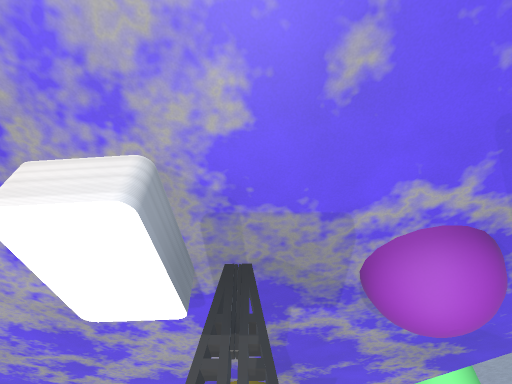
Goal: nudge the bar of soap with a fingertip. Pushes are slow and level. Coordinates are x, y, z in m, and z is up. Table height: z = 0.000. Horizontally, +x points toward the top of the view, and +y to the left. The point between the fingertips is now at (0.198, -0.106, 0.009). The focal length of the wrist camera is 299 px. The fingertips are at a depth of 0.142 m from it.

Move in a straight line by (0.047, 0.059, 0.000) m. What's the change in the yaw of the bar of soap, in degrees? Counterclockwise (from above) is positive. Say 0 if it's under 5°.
31

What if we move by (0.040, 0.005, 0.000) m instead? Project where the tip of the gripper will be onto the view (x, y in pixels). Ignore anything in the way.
(220, 209)

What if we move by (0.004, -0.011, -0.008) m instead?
(261, 249)

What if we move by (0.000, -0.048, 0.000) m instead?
(340, 268)

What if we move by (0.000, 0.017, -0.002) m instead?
(202, 265)

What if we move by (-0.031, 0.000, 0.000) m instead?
(241, 301)
